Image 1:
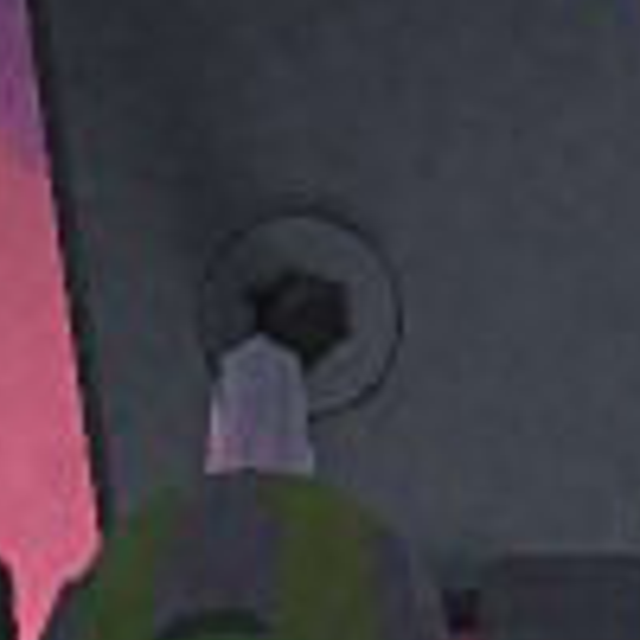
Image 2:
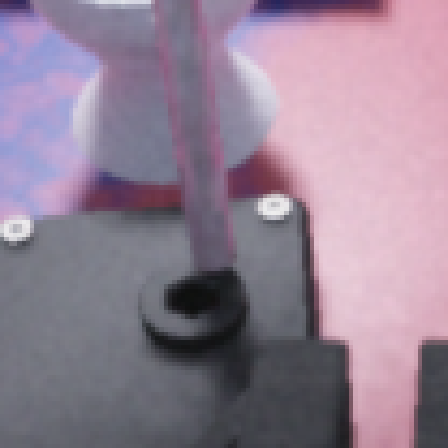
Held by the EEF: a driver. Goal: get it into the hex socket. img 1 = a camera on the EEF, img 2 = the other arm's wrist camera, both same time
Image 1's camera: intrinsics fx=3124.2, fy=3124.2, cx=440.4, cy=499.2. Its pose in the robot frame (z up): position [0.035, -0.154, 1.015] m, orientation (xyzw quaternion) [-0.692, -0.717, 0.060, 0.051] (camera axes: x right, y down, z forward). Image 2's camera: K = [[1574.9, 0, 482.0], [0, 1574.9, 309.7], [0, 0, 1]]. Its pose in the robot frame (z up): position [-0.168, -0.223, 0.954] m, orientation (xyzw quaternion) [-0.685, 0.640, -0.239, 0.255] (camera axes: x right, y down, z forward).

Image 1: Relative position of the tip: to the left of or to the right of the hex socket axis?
Left
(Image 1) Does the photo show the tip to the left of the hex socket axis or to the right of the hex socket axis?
Left
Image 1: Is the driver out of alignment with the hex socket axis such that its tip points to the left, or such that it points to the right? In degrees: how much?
3° left
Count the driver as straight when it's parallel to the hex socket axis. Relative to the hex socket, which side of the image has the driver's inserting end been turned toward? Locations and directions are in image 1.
Left
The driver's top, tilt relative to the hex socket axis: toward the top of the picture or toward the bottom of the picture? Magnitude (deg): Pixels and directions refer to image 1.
20° down
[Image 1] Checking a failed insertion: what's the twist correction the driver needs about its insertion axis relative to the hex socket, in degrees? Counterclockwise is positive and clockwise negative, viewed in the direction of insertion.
9°
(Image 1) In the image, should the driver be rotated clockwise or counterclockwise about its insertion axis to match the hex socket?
counterclockwise
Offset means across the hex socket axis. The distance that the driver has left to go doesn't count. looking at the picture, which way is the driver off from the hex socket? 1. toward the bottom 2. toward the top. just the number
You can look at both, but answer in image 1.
1
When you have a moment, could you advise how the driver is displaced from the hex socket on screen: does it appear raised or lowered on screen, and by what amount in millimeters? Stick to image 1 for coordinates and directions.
Lowered, 5 mm
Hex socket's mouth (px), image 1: [298, 312]
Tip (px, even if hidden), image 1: [260, 378]
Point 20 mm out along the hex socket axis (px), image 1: [283, 251]
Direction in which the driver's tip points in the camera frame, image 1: [-0.05, -0.20, 0.98]
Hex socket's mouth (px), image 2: [192, 296]
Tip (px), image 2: [215, 264]
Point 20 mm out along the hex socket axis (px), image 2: [172, 201]
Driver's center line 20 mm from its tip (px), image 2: [197, 140]
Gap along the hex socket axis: 1 mm
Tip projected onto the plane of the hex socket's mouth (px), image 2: [216, 269]
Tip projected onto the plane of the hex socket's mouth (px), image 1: [261, 381]
